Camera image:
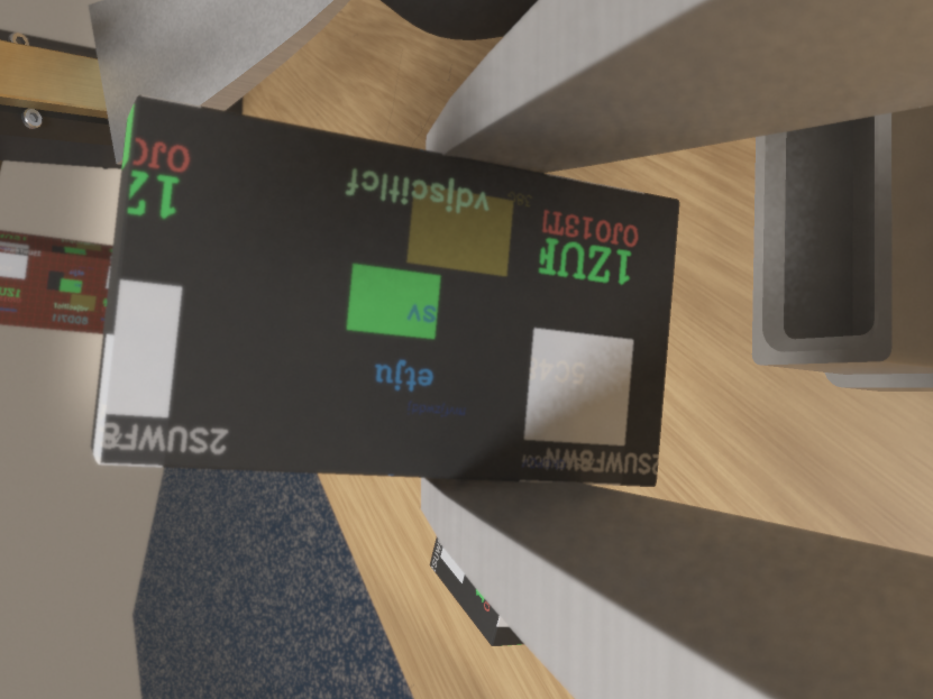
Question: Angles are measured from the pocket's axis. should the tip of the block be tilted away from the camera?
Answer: yes
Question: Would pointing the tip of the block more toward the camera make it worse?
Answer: Yes
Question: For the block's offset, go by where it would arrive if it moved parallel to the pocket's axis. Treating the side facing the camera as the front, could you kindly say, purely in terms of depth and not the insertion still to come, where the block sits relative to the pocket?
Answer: Behind it
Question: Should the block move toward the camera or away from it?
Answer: toward
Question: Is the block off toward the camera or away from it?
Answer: away
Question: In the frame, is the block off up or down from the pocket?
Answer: down
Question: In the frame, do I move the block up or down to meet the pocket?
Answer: up
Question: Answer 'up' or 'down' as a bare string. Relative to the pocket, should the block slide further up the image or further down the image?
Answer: up
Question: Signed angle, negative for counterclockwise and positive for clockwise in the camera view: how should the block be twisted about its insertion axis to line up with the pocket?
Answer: -4°
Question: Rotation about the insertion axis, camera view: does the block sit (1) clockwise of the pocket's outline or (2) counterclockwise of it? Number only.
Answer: 1
